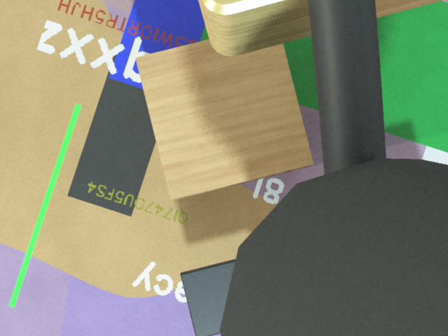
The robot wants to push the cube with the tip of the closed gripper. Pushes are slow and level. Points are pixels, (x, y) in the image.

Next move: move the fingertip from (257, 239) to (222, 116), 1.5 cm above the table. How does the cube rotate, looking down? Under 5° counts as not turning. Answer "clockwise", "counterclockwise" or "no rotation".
no rotation
